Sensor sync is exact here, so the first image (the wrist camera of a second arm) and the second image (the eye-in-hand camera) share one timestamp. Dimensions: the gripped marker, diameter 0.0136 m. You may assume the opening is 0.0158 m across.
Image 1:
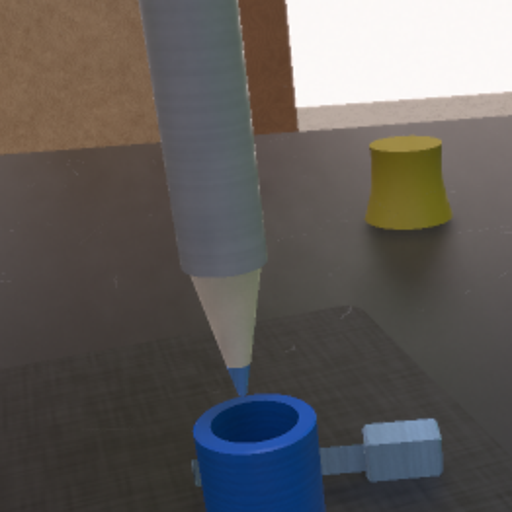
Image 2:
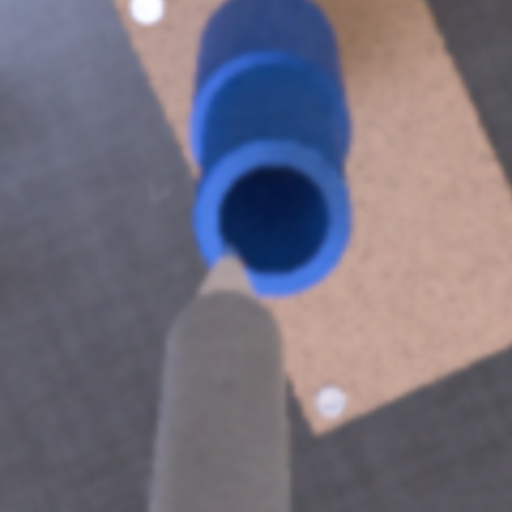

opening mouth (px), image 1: (254, 420)
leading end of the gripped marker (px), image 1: (242, 394)
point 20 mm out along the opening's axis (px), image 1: (241, 318)
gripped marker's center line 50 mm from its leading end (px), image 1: (200, 90)
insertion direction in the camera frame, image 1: [0.04, 0.90, 0.44]
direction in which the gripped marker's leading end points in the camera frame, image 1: [0.04, 0.90, 0.44]
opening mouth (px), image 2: (273, 219)
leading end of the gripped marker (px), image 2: (228, 250)
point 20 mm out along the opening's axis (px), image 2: (276, 294)
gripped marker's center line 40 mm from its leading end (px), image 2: (222, 435)
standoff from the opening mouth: 0.009 m
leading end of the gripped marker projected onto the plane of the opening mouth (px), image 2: (229, 220)
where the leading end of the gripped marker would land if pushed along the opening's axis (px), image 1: (248, 437)
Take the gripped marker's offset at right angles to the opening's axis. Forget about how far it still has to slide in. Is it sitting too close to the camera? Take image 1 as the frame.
Yes
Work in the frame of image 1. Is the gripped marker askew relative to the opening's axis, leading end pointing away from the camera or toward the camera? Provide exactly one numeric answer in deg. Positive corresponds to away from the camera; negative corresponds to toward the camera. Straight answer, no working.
0.0
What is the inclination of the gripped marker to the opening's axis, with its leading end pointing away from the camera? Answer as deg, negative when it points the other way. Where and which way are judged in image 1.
0.0
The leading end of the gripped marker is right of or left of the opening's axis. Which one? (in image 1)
left
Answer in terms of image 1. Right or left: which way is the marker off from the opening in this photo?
It's off to the left.
